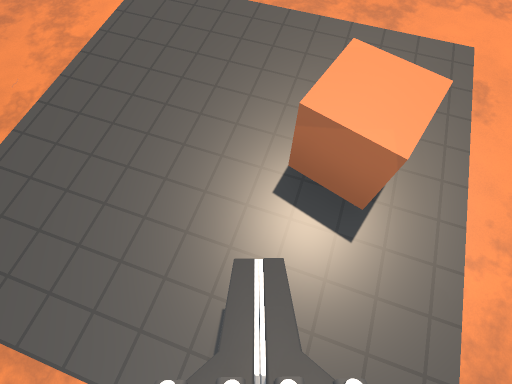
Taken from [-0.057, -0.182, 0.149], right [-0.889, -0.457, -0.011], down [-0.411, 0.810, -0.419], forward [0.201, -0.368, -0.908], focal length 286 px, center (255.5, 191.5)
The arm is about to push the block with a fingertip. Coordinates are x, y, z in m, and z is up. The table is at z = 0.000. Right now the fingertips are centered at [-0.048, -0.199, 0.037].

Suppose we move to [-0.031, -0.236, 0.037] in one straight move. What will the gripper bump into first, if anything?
Nothing

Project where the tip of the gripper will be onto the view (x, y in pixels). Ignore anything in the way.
[261, 176]

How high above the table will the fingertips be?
0.037 m

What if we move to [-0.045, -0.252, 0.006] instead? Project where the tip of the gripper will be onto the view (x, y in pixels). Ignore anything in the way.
[297, 190]

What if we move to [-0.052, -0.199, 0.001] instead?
[264, 286]

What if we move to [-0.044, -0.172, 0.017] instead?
[220, 332]

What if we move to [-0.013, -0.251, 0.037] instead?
[243, 136]

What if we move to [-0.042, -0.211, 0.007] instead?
[258, 252]

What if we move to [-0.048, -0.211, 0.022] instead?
[271, 251]
